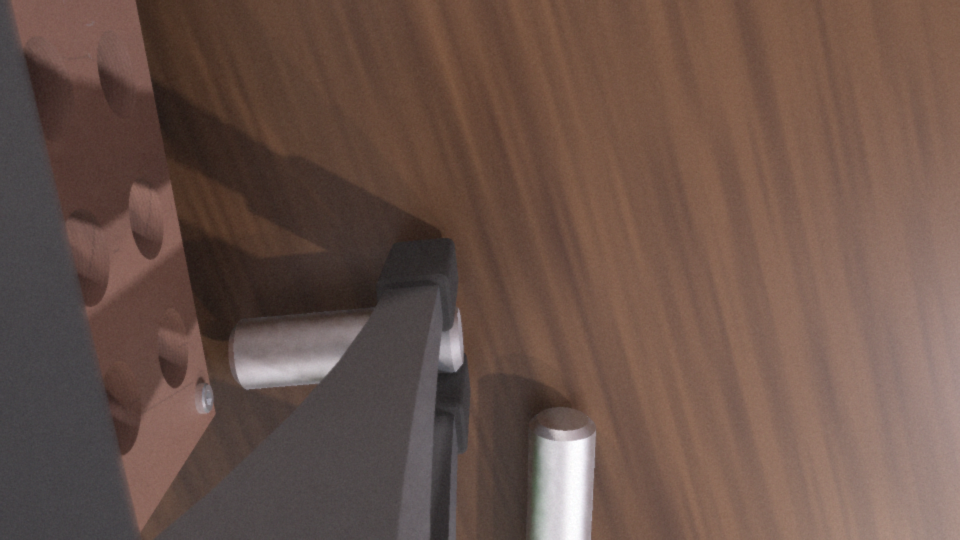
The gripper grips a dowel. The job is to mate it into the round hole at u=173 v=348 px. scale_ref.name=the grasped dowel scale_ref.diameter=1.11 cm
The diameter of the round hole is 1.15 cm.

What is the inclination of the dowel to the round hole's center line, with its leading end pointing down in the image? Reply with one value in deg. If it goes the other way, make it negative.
0.2
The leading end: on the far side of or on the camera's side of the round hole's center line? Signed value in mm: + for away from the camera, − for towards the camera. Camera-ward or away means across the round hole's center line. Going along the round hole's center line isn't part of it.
13.2
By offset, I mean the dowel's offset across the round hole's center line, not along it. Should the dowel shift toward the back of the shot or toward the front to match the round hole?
Toward the front
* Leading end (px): [237, 354]
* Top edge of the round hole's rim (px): [171, 308]
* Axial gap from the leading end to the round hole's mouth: 5.1 mm
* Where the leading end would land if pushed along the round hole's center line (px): [205, 357]
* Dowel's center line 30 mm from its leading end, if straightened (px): [426, 339]
